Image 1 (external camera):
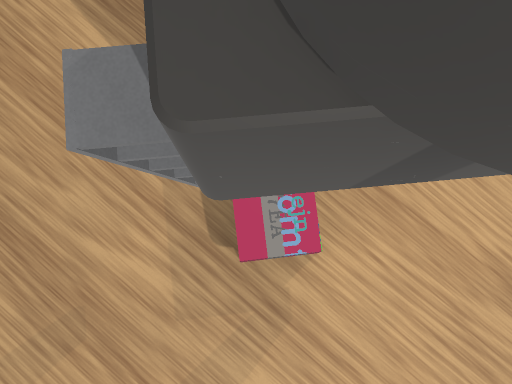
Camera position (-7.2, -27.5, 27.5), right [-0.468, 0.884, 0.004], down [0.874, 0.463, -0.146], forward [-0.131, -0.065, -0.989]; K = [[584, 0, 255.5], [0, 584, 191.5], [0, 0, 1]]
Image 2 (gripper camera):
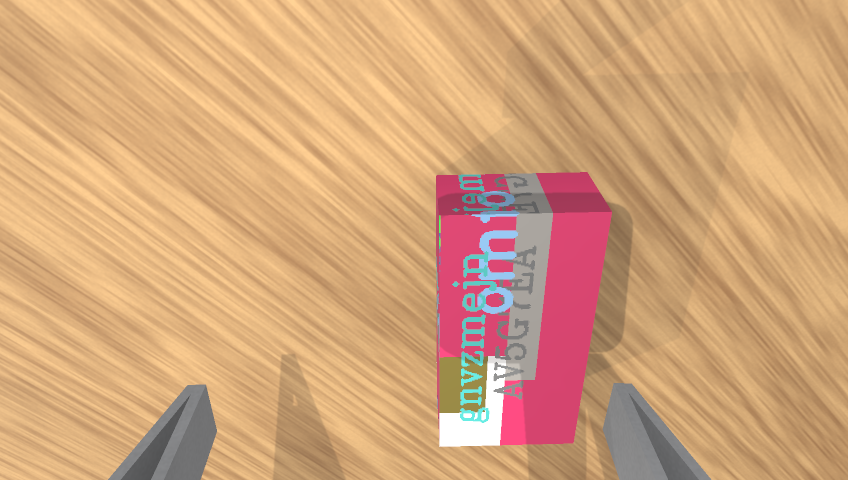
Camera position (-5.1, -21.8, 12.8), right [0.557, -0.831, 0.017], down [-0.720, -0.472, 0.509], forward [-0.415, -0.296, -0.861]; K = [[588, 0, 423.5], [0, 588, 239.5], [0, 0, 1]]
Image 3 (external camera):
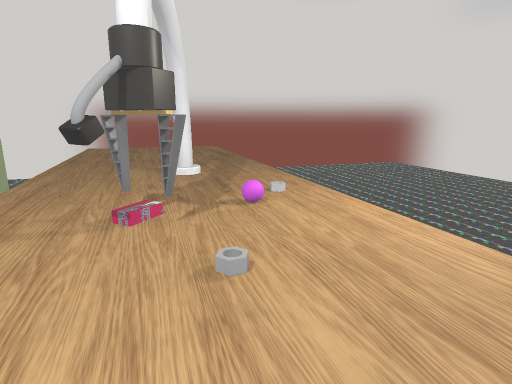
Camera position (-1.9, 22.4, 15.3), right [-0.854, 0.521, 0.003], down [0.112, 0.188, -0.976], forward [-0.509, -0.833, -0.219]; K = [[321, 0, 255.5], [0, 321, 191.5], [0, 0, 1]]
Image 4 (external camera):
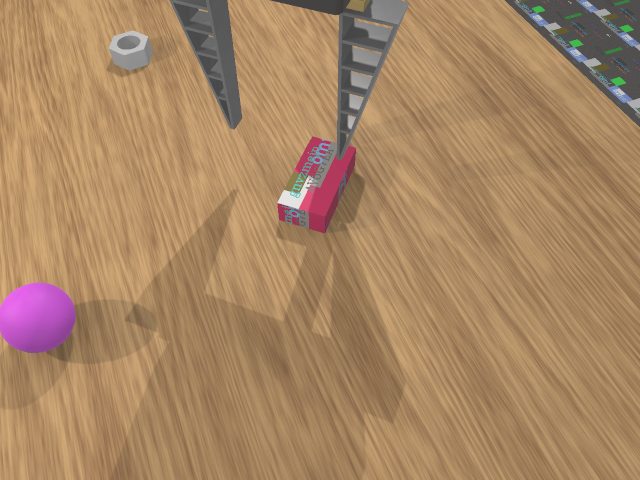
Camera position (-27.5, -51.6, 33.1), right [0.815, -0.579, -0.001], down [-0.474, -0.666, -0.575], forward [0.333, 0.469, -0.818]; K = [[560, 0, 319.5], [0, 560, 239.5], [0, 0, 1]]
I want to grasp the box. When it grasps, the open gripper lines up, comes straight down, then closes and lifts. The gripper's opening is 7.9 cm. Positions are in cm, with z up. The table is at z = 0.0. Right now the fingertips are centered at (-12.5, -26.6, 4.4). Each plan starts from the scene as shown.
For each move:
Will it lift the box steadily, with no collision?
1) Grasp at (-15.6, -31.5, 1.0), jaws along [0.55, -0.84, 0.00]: No
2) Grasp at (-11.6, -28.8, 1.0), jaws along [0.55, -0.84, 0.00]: Yes
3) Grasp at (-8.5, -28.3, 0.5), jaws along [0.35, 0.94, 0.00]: No
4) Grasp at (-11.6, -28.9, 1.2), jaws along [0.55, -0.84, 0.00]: Yes
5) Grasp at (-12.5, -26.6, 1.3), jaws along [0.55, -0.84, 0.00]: No
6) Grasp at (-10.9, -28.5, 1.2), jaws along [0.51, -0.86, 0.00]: Yes
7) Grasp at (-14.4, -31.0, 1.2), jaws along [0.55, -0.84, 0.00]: Yes
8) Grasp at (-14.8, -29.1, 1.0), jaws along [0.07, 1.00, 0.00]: No
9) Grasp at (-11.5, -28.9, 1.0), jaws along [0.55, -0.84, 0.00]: Yes
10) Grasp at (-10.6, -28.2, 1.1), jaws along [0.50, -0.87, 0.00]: Yes
